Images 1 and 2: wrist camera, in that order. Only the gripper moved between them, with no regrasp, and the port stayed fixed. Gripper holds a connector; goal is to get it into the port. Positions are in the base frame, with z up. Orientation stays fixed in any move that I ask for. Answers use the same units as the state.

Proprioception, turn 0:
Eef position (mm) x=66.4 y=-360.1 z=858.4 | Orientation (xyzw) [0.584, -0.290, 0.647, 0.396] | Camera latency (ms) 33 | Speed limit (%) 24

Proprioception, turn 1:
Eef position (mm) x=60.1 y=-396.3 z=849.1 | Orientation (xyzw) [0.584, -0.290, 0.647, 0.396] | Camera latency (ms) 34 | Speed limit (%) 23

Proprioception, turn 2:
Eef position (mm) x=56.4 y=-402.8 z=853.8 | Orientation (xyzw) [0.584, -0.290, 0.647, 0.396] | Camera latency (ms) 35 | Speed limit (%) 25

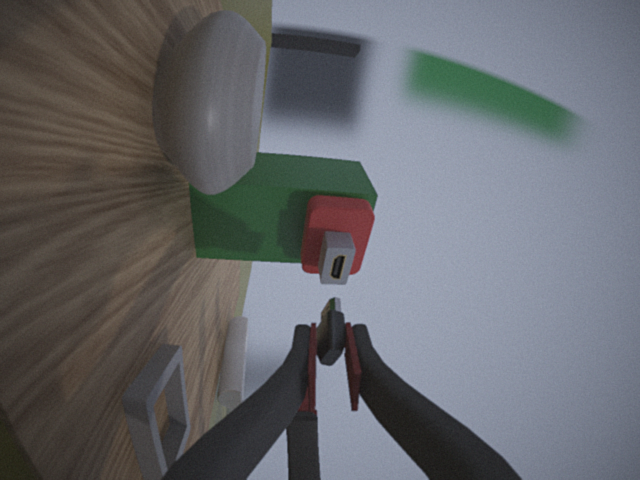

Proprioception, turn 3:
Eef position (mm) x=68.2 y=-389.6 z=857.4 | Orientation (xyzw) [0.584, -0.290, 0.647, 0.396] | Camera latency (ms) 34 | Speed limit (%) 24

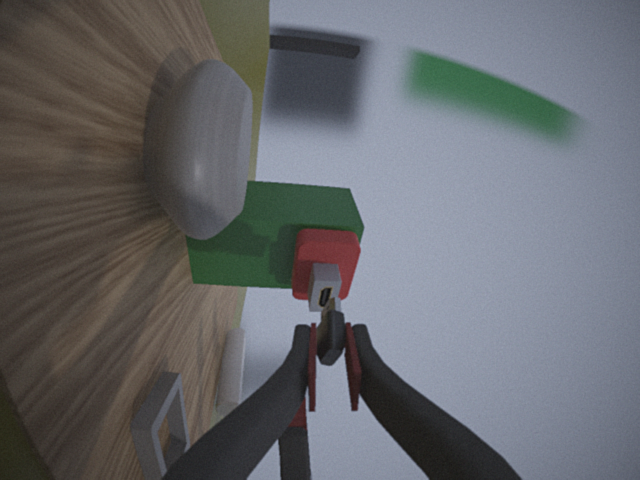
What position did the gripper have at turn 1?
x=60.1 y=-396.3 z=849.1
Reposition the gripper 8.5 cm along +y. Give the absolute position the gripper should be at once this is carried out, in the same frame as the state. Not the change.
x=68.2 y=-304.6 z=857.4
